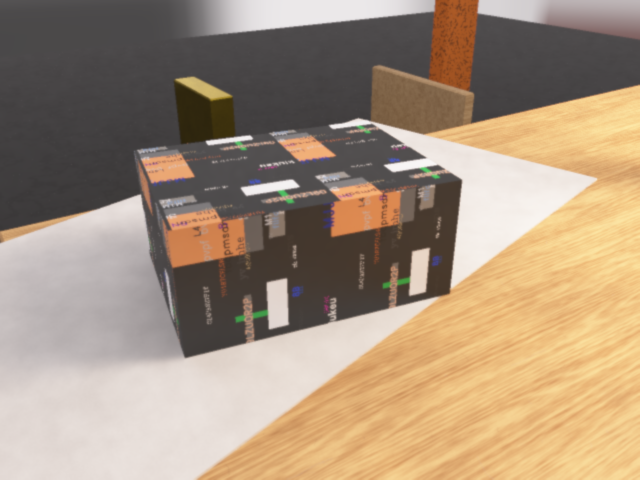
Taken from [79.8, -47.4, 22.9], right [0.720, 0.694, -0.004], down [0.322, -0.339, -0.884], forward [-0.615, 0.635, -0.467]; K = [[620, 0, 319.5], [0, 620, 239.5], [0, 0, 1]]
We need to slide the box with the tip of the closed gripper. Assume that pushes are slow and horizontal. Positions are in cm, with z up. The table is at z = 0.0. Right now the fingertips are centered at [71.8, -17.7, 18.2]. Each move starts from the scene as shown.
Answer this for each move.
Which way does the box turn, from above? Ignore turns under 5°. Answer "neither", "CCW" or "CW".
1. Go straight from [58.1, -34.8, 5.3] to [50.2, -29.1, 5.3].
CW
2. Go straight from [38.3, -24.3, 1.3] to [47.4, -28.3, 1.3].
CCW
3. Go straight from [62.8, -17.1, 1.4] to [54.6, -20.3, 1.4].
CCW
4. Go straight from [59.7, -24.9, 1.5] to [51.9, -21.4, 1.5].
neither
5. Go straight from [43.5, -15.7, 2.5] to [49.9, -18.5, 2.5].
CW
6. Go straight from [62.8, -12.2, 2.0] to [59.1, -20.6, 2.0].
CW
